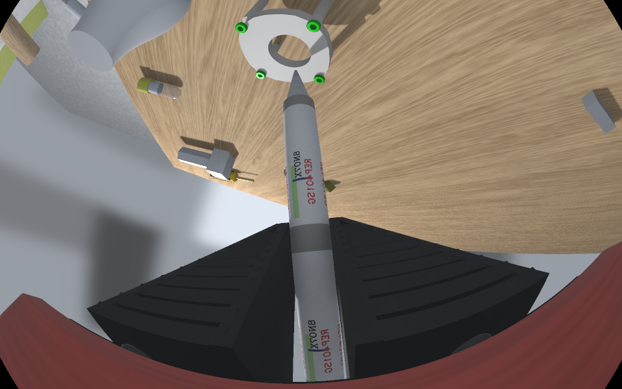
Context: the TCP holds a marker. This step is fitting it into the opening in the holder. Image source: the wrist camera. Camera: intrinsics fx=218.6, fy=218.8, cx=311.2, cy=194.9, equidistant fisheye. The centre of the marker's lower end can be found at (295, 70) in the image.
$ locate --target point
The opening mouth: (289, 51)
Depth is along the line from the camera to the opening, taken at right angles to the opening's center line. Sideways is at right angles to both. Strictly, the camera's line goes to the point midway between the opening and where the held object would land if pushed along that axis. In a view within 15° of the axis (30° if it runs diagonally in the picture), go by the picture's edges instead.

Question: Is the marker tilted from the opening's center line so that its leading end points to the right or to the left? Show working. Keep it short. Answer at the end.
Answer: Leading end at (295, 70)
50 mm back along its center line: (303, 161)
If it were straight, that would be at (260, 162)
The difference has a component of 37.4 px to the right
At about 2.62 px/mm, that's 37.4 / 2.62 = 14.3 mm
Its back end leans asin(14.3 / 50) = 17° that way, so its leading end points to the left
=> left
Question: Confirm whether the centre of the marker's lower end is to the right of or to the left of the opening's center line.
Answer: right
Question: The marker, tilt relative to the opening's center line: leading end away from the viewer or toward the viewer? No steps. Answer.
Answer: away
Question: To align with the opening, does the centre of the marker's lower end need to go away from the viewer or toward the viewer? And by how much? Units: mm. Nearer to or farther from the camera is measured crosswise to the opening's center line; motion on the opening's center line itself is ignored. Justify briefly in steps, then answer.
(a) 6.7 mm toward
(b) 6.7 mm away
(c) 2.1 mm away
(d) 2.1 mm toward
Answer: Leading end at (295, 70), opening at (289, 51)
Gap along the axis ≈ 4.0 mm
Pushed straight in, it lands at (298, 65)
Its miss has a component of 9.4 px away from the viewer
Scale that way ≈ 1.4 px/mm
Offset = 9.4 / 1.4 = 6.7 mm
=> a
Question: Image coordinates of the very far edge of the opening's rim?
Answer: (283, 65)
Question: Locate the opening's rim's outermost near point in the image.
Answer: (295, 36)
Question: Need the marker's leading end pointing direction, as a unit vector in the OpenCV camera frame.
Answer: [-0.09, -0.95, 0.29]
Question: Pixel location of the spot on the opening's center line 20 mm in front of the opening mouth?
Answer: (274, 81)
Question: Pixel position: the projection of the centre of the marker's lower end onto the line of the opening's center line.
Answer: (286, 57)
